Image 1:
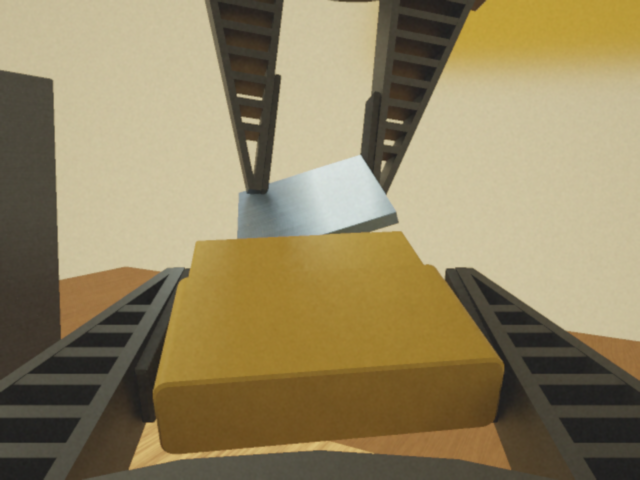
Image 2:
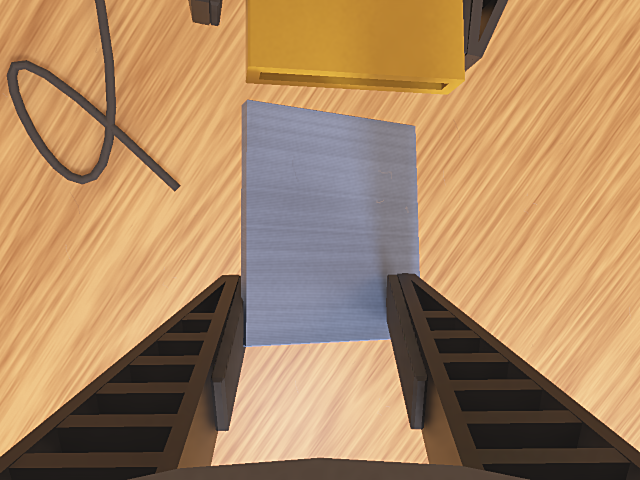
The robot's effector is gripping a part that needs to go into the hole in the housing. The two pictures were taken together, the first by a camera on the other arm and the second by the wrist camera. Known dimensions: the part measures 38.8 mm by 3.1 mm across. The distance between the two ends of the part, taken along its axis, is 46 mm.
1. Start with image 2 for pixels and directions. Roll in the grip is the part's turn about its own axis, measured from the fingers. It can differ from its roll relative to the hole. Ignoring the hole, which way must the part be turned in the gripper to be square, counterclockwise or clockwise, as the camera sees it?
It must be turned counterclockwise in the gripper.
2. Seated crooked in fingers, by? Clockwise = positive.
+26°
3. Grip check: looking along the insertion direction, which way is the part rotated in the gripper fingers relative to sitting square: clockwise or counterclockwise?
Clockwise
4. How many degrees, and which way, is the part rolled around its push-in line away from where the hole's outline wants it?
16° clockwise.
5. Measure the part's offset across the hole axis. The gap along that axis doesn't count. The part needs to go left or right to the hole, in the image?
Right
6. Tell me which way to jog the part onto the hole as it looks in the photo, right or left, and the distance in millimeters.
Right, 4.5 millimeters
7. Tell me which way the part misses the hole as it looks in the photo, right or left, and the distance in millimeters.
Left, 4.5 millimeters
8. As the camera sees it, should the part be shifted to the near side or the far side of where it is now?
the far side
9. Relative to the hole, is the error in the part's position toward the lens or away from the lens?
Toward the lens
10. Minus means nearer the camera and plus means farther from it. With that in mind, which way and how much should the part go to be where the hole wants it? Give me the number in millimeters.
+0.7 mm
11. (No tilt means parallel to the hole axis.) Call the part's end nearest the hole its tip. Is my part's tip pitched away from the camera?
Yes.
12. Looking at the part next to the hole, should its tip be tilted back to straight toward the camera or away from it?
Its tip should be tilted back toward the camera.
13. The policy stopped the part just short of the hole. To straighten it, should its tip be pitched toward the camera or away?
Its tip should be pitched toward the camera.
